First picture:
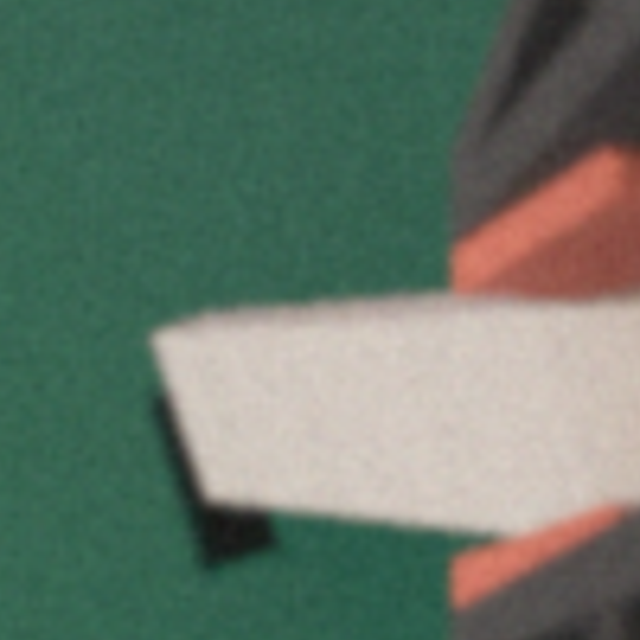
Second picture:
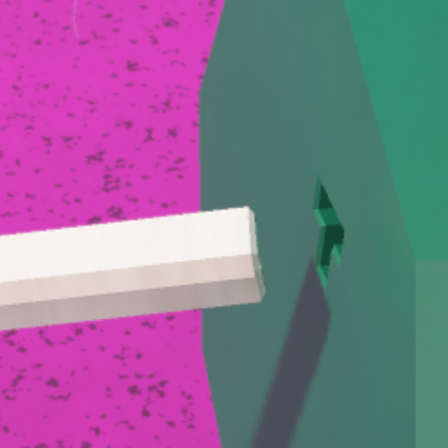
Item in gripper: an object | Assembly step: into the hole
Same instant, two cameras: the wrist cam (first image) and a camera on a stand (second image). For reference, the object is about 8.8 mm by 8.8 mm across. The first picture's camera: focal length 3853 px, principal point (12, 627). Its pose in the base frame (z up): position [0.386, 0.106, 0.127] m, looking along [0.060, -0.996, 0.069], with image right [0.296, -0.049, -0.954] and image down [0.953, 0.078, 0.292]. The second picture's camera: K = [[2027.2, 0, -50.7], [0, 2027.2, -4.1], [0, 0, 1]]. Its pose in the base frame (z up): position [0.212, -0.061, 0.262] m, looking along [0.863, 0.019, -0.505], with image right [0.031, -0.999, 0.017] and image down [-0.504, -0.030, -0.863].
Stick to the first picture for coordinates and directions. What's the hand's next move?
Tilt the object's tail end 15.6° to the left and 7.2° toward the top of the picture, pivoting on its leading end. Turn it 3.2° clockwise, as seen from its tail end. Move the object 2.6 mm toward the bottom of the picture. Then slide it straight in.
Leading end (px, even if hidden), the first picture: (256, 387)
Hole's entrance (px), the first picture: (270, 455)
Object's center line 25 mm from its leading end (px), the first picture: (392, 387)
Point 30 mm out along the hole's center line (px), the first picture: (252, 382)
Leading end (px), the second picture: (260, 261)
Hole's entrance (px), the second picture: (325, 240)
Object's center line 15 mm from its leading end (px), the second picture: (124, 277)
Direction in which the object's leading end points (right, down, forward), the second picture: [0.97, -0.14, -0.18]
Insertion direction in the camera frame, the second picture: [0.99, -0.05, 0.11]
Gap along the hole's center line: 8.0 mm
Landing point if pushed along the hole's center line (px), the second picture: (331, 257)
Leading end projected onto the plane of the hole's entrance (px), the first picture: (261, 406)
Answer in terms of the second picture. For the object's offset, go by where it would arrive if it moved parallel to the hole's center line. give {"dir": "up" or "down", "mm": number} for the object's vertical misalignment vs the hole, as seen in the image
{"dir": "down", "mm": 1.9}
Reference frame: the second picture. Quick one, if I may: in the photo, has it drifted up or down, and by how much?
Down, 1.9 mm
